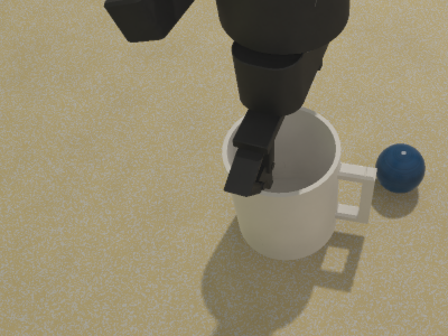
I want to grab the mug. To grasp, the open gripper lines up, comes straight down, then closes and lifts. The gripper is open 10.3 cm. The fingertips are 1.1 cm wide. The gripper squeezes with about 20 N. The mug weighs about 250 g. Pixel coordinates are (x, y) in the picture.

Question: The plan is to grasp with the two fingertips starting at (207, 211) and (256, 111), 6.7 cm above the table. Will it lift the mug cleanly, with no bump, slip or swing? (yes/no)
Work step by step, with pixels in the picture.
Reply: Way in: clear.
The fingers overlap it by 2.8 cm from their tips.
They meet a corner or a slope.
That's too steep for friction to hold.
Answer: no
